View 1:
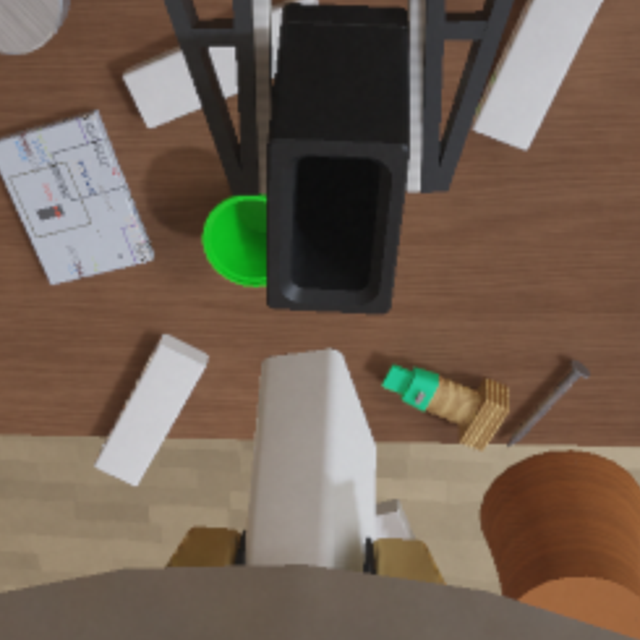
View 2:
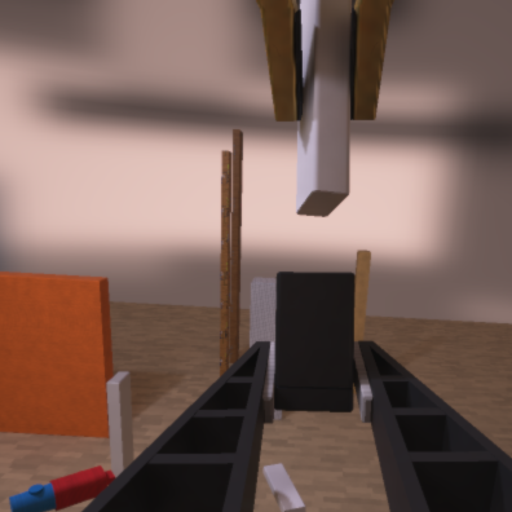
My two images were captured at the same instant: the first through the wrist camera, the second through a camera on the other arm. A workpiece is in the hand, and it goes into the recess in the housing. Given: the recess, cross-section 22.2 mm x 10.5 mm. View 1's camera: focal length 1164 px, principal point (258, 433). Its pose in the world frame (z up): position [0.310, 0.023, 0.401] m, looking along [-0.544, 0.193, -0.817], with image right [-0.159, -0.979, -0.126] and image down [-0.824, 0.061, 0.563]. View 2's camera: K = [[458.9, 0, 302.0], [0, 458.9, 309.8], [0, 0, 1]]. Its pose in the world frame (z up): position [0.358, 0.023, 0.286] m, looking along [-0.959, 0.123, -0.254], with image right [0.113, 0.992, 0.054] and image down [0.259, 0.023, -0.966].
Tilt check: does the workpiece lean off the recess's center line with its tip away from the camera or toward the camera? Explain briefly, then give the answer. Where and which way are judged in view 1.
Tip at (321, 406)
20 mm back along its center line: (313, 547)
If it were straight, that would be at (314, 544)
The difference has a component of 3.4 px away from the camera
At about 4.87 px/mm, that's 3.4 / 4.87 = 0.7 mm
Its rear end leans asin(0.7 / 20) = 2° that way, so its tip points toward the camera
So: Toward
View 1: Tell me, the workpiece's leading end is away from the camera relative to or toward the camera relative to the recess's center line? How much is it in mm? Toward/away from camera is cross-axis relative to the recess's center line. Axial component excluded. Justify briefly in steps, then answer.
View 1: tip at (321, 406), recess at (332, 235)
View 2: tip at (320, 205), recess at (317, 279)
Let g be the gap along the axis, d the offset away from view 1's camera, and s the offset to the right in view 1
s ≈ -0.4 mm
In view 1 it looks 20.7 mm out along the axis: 0.67 g + 0.74 d = 20.7
In view 2 it looks 19.7 mm out along the axis: 0.99 g - 0.11 d = 19.7
Solving: g = 20.9 mm, d = 9.0 mm
So: Away, 9.0 mm
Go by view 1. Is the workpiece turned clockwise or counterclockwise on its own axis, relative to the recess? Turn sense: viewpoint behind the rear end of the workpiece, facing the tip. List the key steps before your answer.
Across its tip, its midline runs from (283, 411) to (359, 402)
Matched to the recess, that would run from (281, 404) to (360, 408)
So it's rolled about 16° counterclockwise
So: Counterclockwise
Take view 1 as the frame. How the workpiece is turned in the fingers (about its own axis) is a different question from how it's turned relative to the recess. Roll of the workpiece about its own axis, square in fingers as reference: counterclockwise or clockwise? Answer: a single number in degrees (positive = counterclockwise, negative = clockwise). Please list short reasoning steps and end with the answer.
Across its tip, its midline runs from (283, 411) to (359, 402)
Square in the fingers, that would run from (281, 404) to (360, 408)
So it's rolled about 16° counterclockwise
So: +16
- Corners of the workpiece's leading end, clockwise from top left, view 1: (258, 356), (339, 345), (378, 452), (305, 460)
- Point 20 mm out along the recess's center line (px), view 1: (327, 351)
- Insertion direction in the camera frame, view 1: [0.07, -0.78, 0.62]
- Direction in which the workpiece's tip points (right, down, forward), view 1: [0.07, -0.80, 0.59]
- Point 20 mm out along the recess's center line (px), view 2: (318, 198)
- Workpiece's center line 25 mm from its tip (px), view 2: (322, 115)
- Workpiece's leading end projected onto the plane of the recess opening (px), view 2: (319, 283)
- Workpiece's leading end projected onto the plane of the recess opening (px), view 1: (327, 287)
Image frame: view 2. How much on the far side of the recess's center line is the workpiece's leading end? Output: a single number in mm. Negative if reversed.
+9.2
